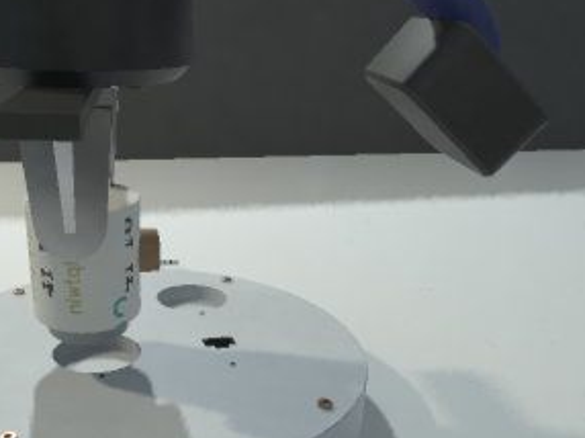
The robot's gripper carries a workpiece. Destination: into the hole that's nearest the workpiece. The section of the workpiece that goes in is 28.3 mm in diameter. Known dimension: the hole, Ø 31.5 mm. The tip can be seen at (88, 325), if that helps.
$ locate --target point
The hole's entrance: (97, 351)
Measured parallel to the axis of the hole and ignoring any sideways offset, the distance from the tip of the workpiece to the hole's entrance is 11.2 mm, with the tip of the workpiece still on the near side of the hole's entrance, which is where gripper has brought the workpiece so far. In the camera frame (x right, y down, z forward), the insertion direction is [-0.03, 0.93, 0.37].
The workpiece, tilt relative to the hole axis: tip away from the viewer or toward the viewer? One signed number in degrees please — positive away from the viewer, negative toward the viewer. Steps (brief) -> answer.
If it were straight, the workpiece would be seen about 66° from end-on
It's seen about 62° from end-on
Its back end leans 66 - 62 = 4° toward the viewer, so its tip points away from the viewer
Answer: 4
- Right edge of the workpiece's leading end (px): (127, 323)
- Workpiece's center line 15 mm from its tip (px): (86, 286)
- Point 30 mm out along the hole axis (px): (94, 272)
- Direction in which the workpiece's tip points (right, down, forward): [-0.04, 0.90, 0.43]
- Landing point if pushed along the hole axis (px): (90, 354)
